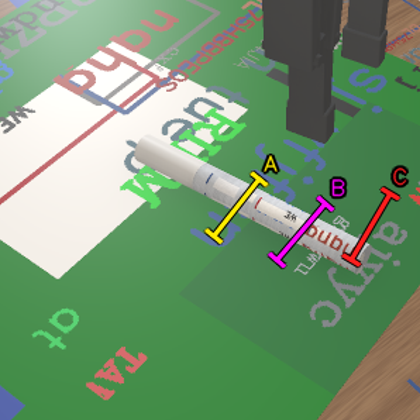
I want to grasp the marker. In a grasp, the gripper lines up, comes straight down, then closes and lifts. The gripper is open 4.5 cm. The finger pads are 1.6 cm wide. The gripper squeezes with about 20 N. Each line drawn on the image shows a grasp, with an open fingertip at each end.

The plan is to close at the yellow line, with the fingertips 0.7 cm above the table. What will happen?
It's held firmly, and lifts cleanly.
